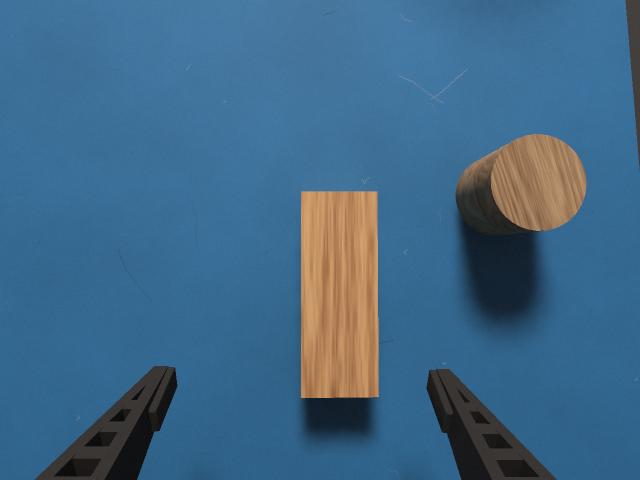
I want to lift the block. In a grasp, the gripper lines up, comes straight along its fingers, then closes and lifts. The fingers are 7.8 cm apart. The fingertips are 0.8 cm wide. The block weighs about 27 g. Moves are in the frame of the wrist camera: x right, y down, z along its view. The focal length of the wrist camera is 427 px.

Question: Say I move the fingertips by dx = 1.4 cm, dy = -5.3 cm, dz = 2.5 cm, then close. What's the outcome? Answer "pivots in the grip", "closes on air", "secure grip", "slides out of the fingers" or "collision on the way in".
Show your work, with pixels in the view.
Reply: Open fingertips: (236, 210) and (447, 215)
Their height above the table: 2.5 cm
Way in: clear.
Between the pads: nothing. They close 0.4 cm short of it.
Answer: closes on air
